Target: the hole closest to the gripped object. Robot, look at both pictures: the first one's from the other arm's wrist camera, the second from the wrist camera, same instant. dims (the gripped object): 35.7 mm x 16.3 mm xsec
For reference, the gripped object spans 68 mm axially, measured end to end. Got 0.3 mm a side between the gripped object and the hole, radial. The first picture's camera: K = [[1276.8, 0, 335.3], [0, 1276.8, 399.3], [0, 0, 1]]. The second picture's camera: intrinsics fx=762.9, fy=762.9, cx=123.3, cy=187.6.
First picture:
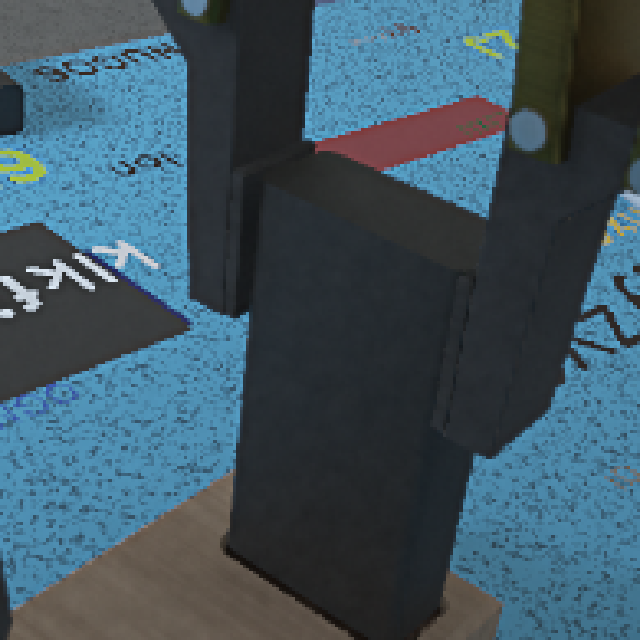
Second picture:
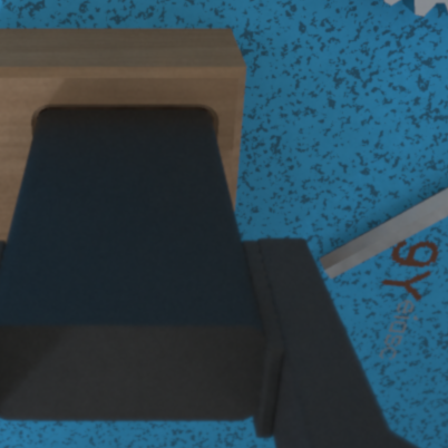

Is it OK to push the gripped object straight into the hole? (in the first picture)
Yes. It's lined up and straight, so guide it straight in.
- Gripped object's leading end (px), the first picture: x=332, y=571
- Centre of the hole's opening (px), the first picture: x=332, y=573
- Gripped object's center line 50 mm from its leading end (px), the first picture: x=373, y=317
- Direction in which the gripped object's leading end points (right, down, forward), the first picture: [-0.12, 0.82, 0.57]
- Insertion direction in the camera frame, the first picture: [-0.12, 0.82, 0.57]
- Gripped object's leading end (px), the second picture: x=124, y=146
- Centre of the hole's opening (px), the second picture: x=125, y=146
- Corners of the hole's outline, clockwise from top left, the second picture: x=35, y=108, x=214, y=108, x=210, y=182, x=39, y=182
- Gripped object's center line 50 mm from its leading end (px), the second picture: x=123, y=292
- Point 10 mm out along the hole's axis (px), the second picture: x=125, y=168
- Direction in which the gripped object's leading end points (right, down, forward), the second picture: [0.00, -0.49, 0.87]
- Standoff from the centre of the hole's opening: 0.2 mm
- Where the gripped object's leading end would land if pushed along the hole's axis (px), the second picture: x=124, y=145
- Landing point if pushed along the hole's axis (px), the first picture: x=332, y=572
